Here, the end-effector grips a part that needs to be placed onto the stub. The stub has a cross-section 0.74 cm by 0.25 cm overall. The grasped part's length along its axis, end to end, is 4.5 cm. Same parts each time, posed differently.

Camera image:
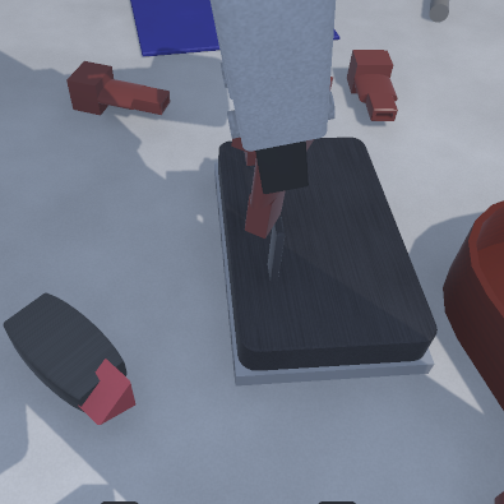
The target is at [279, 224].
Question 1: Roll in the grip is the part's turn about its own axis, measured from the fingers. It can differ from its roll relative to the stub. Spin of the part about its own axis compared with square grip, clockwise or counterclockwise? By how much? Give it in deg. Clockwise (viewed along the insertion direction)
31 degrees clockwise
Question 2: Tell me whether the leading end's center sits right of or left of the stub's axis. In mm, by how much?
4.9 mm left
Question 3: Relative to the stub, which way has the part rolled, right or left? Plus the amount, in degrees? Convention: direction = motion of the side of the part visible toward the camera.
31 degrees left
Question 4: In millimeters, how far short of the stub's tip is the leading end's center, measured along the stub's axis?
1.4 mm

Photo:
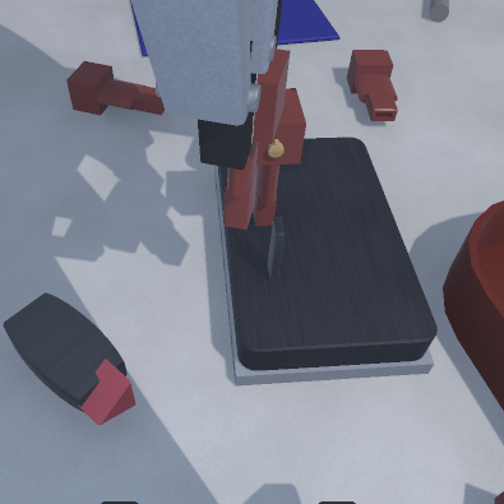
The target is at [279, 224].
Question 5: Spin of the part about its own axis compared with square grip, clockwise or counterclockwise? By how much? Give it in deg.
0 degrees
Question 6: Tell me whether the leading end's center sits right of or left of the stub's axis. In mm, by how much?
11.8 mm left
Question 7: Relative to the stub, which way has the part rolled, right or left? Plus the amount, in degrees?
18 degrees left
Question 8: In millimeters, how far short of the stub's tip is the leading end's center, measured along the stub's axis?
4.3 mm

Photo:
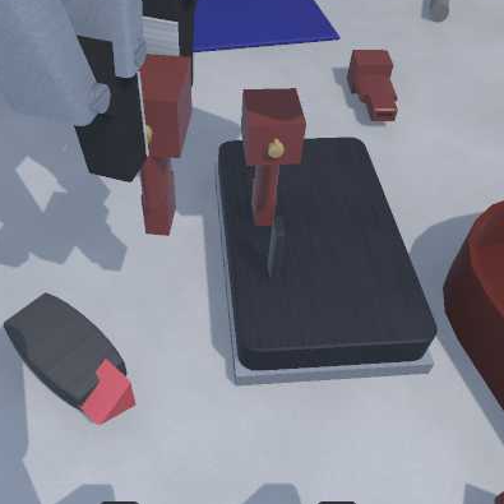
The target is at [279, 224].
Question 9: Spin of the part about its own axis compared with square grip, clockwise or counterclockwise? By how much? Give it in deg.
11 degrees counterclockwise
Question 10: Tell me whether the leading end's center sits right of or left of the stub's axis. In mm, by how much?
33.9 mm left
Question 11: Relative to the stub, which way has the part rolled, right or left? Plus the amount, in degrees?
11 degrees left
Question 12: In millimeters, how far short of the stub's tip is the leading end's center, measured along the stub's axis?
4.3 mm

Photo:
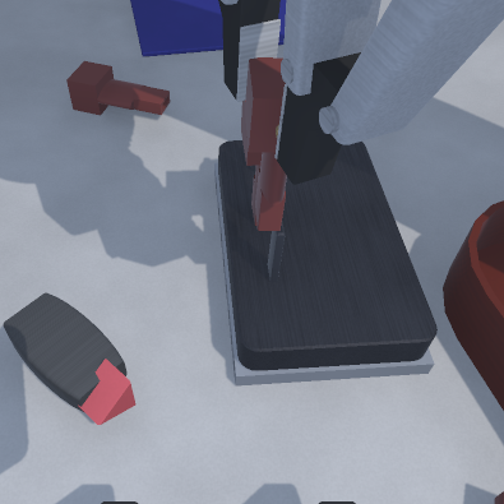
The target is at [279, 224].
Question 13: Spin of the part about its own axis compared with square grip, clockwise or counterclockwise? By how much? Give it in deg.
22 degrees clockwise
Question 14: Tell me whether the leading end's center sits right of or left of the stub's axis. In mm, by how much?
3.8 mm left
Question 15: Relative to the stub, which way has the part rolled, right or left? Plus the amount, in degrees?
3 degrees left
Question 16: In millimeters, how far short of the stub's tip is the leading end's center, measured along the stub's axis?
0.7 mm

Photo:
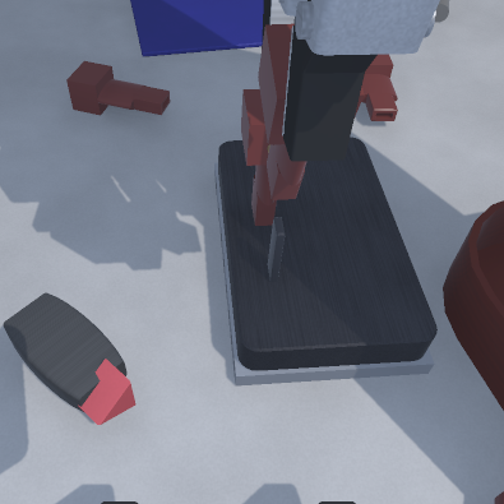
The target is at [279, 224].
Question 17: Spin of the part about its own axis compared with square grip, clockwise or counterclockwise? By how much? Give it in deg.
1 degree counterclockwise
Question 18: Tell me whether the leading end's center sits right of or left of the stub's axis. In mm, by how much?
1.3 mm left
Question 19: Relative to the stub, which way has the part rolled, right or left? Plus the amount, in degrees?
1 degree right
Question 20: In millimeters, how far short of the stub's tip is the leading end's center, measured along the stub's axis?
17.2 mm

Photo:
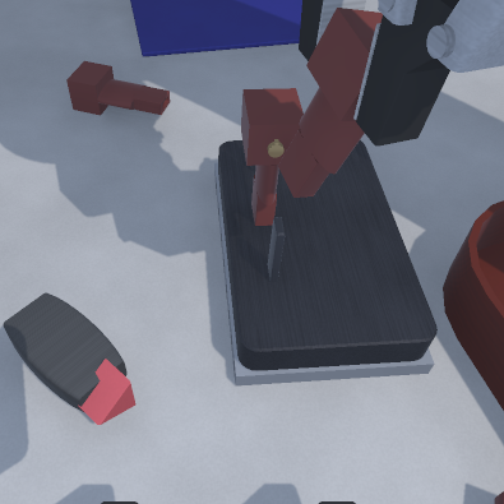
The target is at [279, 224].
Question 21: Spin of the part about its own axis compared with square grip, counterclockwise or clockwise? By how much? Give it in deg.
5 degrees counterclockwise
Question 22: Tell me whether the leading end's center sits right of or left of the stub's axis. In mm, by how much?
2.5 mm right
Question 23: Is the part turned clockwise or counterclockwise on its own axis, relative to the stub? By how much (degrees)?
17 degrees counterclockwise
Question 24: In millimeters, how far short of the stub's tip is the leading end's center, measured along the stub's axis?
15.9 mm

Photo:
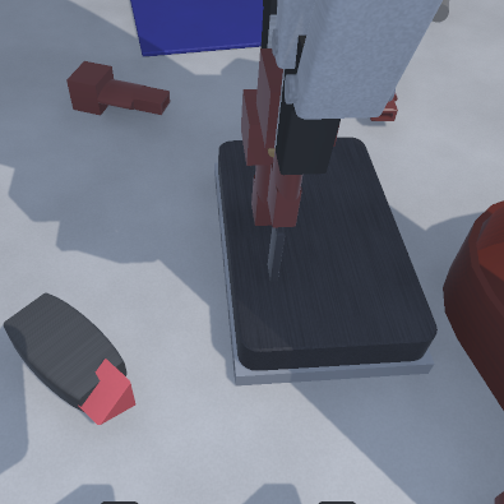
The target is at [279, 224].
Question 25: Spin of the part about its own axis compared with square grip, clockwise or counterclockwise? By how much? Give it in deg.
0 degrees
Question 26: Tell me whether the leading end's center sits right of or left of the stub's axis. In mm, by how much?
0.0 mm
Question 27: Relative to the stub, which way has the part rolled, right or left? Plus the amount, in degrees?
0 degrees
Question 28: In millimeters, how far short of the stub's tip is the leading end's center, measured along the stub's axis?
4.9 mm

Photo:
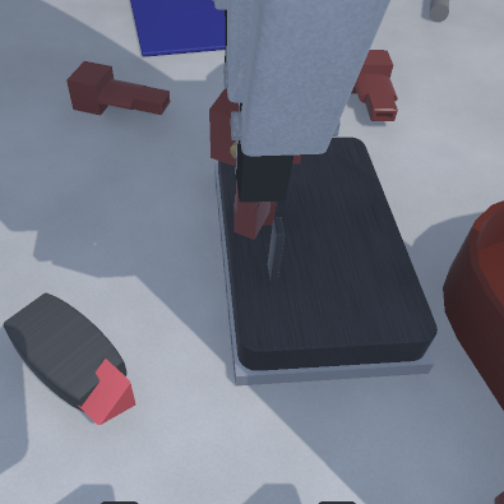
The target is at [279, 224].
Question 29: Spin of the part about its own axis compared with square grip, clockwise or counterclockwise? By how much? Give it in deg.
30 degrees clockwise
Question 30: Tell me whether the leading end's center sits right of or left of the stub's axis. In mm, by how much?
8.0 mm left
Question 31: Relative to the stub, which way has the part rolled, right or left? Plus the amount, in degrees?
30 degrees left
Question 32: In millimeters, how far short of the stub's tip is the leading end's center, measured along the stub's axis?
0.7 mm
